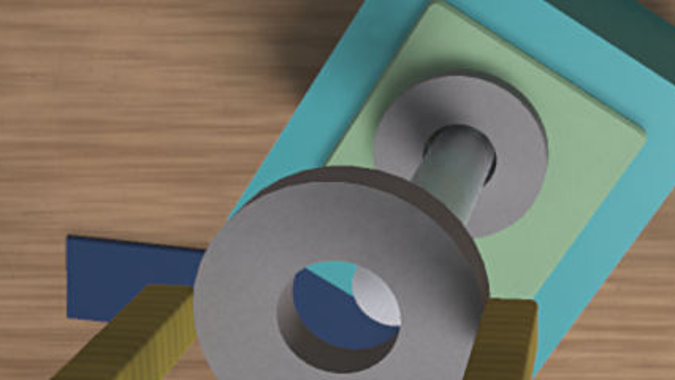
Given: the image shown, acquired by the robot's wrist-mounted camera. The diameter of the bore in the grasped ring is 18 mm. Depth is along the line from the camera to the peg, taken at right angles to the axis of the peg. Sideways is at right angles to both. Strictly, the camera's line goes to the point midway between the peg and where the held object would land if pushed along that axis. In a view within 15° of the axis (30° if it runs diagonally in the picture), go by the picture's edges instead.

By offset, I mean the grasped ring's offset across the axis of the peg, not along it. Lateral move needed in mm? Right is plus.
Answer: 5.5 mm
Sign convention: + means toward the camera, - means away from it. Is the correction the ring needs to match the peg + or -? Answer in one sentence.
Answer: The correction is -.
